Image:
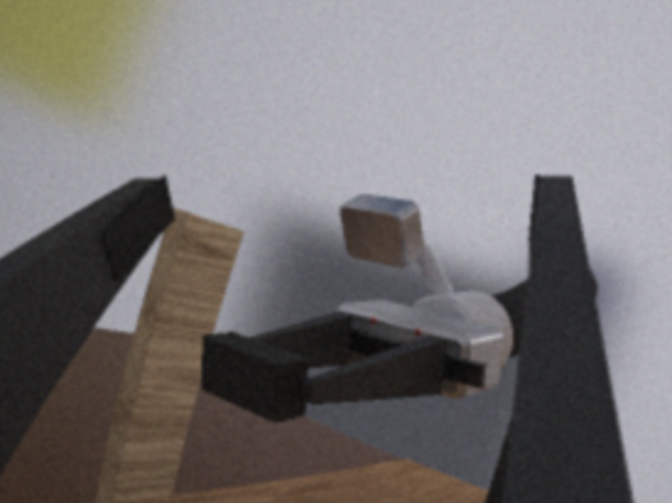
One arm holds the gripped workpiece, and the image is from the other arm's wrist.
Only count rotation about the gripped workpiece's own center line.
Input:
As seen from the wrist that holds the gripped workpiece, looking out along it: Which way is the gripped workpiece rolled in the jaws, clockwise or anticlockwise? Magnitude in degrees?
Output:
0 degrees
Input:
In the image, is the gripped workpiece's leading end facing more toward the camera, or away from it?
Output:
Toward
